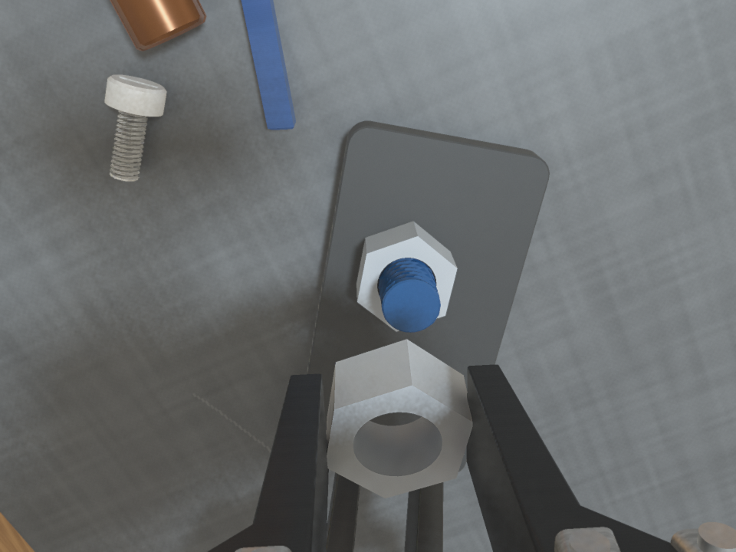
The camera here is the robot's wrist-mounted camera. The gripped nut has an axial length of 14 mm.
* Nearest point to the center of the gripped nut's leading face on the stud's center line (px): (430, 396)
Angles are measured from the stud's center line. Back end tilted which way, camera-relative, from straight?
Away from the camera.
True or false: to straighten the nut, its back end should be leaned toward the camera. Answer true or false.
true
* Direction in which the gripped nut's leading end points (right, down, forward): [-0.02, -0.53, 0.84]
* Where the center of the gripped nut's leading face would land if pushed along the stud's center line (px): (383, 306)
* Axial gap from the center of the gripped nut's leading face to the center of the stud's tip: 42.6 mm
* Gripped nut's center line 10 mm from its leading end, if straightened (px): (397, 424)
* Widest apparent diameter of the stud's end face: 55 px
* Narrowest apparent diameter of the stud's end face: 50 px
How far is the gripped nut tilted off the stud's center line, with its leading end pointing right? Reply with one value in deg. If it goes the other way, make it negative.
2
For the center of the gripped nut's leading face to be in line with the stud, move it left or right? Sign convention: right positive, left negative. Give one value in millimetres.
7.3
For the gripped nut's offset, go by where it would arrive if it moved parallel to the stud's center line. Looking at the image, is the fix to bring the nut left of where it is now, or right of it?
The fix is to bring it right.
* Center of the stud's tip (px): (411, 307)
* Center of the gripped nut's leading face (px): (393, 395)
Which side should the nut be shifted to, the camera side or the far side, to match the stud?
The far side, 1.4 mm.
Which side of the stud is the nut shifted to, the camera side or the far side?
The camera side, 1.4 mm.
